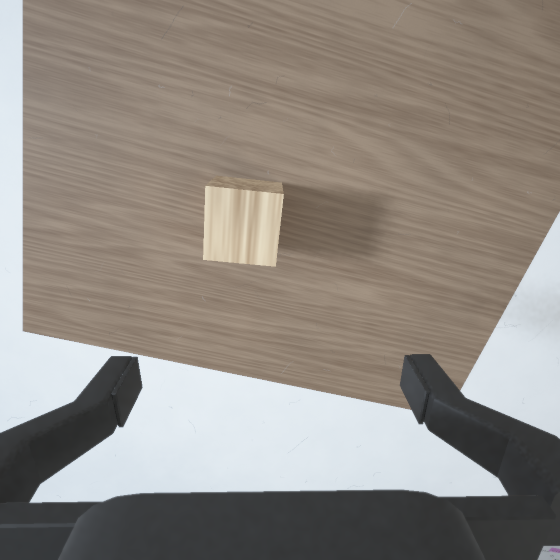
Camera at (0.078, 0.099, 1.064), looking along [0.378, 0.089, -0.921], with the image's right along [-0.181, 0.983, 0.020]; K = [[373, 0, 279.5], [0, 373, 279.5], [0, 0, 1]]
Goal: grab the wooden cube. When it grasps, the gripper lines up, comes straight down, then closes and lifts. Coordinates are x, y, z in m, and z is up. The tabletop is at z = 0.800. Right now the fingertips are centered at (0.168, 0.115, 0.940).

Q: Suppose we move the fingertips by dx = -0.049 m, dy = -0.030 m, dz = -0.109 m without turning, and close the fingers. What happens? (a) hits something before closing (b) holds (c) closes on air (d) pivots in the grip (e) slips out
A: b

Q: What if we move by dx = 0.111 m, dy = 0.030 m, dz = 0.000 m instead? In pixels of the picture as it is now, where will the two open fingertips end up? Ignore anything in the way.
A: (190, 553) and (391, 550)
